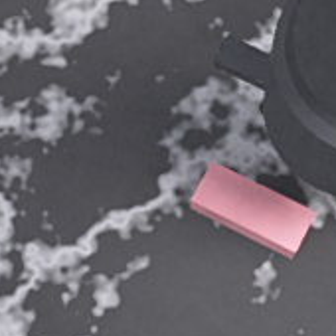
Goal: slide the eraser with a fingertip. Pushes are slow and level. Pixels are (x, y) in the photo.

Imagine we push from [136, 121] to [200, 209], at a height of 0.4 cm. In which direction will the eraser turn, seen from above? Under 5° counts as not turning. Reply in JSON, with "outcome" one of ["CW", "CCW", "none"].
{"outcome": "CCW"}
